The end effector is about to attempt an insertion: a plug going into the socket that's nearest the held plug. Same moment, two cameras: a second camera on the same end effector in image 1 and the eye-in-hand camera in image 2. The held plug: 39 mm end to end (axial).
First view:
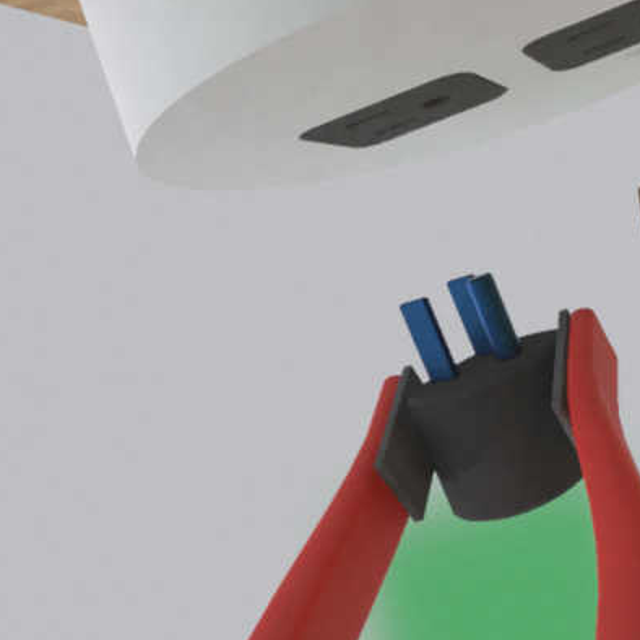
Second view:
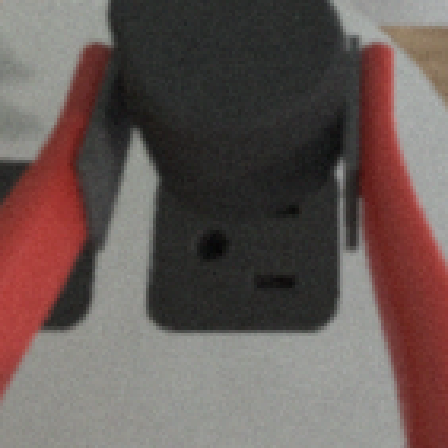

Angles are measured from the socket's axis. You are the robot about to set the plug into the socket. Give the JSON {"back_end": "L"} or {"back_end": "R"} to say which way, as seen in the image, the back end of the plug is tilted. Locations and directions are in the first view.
{"back_end": "R"}
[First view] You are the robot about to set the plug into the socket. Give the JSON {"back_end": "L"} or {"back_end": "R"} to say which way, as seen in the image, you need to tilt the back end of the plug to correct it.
{"back_end": "L"}
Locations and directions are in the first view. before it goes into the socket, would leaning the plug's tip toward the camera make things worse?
yes
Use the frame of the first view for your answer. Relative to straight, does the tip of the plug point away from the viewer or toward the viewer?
toward
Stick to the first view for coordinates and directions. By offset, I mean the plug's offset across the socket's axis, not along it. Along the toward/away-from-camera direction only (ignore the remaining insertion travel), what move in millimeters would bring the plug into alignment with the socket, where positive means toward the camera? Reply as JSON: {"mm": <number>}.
{"mm": 1.8}
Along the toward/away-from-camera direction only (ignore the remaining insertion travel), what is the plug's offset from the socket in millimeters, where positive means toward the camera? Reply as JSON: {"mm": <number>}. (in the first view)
{"mm": -1.8}
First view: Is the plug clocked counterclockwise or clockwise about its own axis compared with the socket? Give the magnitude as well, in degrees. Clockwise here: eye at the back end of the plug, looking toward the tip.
26° counterclockwise
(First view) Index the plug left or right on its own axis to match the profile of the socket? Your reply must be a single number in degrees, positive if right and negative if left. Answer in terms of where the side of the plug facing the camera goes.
26
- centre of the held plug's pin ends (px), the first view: (455, 283)
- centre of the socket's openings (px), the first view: (409, 113)
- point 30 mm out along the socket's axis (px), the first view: (464, 275)
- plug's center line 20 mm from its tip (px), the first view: (497, 384)
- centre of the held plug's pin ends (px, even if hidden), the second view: (247, 173)
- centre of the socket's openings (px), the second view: (245, 244)
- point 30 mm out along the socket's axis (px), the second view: (231, 182)
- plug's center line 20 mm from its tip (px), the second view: (236, 102)
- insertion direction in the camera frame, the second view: [-0.02, 0.48, 0.88]
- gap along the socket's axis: 3.08 cm
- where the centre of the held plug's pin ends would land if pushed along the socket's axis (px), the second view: (259, 238)
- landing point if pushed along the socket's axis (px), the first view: (399, 118)
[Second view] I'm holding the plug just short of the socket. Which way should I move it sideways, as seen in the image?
Left.
